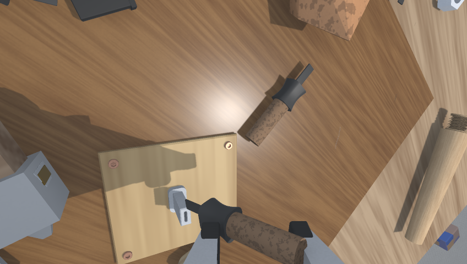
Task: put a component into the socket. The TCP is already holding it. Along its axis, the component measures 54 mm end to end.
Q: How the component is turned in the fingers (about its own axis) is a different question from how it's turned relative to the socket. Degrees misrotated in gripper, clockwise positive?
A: -10°

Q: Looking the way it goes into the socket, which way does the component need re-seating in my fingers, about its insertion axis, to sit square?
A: Clockwise

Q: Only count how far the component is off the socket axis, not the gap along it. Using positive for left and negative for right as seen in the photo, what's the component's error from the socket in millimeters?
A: -3 mm

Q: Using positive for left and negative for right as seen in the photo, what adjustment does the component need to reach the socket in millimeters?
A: +3 mm

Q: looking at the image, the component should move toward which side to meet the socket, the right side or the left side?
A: the left side

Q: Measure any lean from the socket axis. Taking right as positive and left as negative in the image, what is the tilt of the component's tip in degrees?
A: -26°

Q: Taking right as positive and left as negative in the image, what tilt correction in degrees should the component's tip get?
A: 26°

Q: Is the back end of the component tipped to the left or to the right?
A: right

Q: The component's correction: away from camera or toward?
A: Away from the camera.
